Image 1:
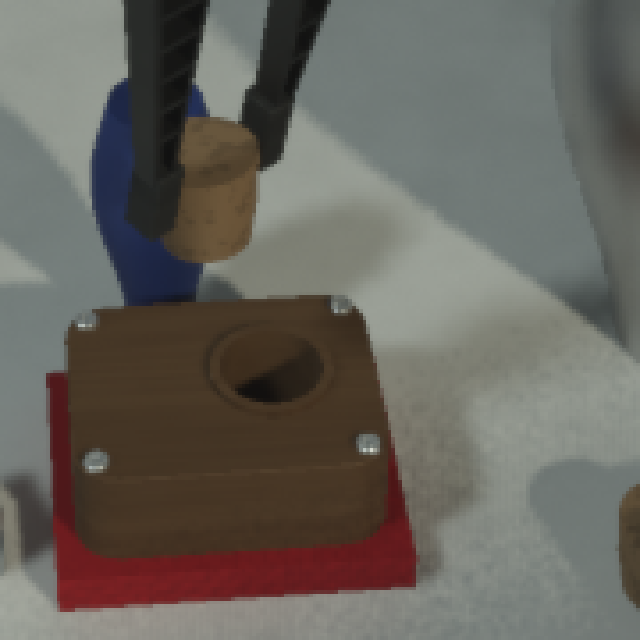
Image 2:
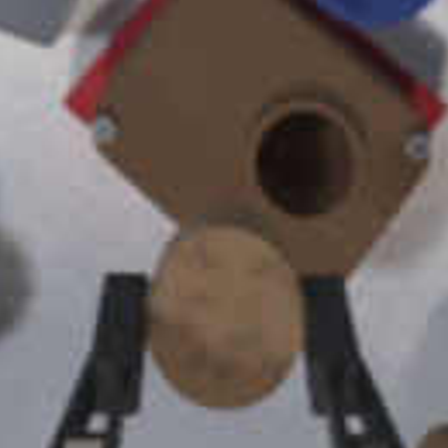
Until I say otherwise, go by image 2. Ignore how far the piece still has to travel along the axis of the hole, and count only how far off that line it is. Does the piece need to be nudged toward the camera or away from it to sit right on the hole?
Away from it

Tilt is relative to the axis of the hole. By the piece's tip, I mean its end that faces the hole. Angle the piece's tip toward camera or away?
toward

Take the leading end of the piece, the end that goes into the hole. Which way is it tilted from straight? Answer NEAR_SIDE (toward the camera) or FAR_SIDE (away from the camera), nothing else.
FAR_SIDE

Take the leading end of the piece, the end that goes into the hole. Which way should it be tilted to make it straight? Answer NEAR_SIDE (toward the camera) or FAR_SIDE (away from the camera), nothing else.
NEAR_SIDE

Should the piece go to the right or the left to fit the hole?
It should go to the right.

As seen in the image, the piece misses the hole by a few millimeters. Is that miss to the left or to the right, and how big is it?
To the left, 19.5 mm
